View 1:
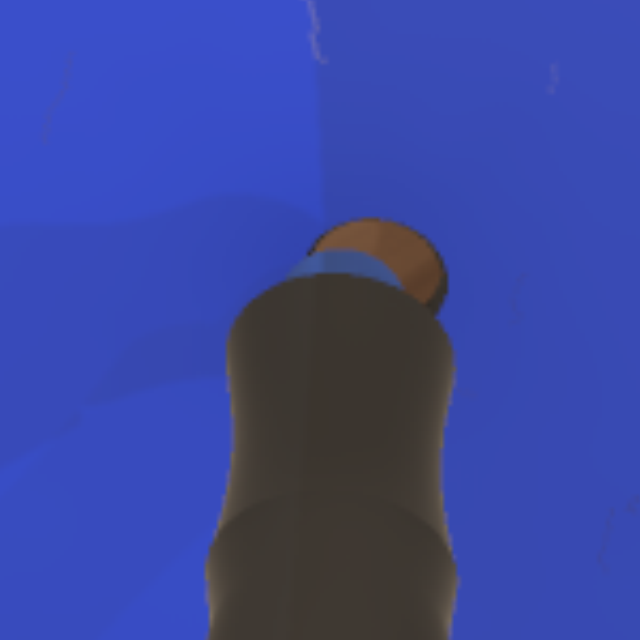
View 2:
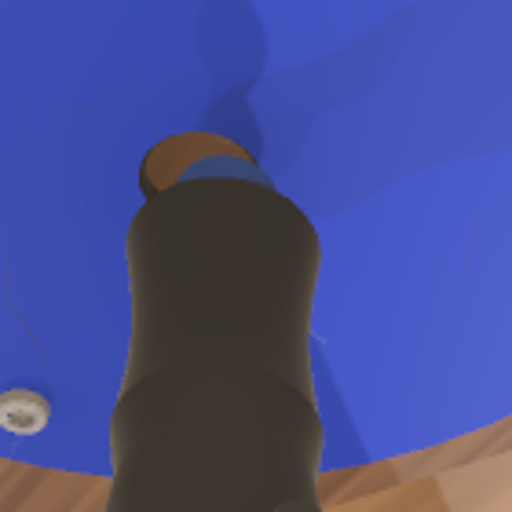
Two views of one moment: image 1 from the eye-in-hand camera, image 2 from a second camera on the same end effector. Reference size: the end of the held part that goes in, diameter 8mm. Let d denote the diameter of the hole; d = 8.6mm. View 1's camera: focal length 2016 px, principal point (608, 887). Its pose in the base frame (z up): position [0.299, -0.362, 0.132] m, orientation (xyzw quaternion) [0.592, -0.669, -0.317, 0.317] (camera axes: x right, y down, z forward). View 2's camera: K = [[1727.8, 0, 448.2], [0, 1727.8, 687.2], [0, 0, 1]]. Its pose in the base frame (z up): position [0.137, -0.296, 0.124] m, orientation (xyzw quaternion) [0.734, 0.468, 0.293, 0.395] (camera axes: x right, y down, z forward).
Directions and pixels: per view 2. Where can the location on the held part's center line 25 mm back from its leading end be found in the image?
(217, 442)
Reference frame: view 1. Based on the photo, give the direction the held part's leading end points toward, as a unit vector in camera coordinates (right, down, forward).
[-0.05, -0.83, 0.56]
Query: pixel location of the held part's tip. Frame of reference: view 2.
(226, 196)
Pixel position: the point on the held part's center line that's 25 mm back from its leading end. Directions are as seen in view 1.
(332, 585)
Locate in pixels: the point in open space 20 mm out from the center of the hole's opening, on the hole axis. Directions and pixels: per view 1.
(368, 489)
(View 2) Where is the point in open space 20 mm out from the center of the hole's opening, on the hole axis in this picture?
(197, 379)
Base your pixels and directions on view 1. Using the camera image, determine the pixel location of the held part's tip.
(343, 297)
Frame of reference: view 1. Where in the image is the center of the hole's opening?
(375, 281)
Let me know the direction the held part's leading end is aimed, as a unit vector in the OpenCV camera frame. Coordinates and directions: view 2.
[-0.05, -0.83, 0.56]
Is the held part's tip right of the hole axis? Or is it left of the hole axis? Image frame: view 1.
left
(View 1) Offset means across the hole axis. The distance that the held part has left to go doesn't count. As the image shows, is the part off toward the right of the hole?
No
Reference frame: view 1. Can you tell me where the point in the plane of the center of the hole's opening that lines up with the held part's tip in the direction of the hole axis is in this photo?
(344, 277)
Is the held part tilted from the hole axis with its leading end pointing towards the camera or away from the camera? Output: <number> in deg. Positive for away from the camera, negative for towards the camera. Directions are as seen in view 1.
-2.8
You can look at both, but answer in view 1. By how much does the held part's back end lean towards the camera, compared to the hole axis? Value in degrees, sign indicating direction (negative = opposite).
-2.8
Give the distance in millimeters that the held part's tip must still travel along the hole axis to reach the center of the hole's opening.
2.0 mm
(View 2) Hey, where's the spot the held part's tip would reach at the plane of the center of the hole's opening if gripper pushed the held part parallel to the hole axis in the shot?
(226, 177)
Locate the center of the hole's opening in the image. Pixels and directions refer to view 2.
(201, 180)
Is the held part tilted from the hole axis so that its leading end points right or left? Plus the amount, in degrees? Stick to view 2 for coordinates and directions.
right, 1.1°
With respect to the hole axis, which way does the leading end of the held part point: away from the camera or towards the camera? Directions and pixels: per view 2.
away
